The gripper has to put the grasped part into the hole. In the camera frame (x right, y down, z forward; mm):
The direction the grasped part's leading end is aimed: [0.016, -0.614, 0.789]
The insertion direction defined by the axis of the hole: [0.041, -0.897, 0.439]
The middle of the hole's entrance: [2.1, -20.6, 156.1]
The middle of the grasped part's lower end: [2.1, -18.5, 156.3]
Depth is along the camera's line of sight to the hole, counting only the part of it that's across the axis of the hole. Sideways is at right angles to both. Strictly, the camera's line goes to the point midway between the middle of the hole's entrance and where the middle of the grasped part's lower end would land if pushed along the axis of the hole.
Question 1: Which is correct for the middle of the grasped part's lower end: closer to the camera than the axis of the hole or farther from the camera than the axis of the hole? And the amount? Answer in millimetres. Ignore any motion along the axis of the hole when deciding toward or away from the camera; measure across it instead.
Farther, 1.1 mm
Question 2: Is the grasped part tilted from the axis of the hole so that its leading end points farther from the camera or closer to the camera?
Farther
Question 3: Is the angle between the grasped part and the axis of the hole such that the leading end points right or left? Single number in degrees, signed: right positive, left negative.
-0.9
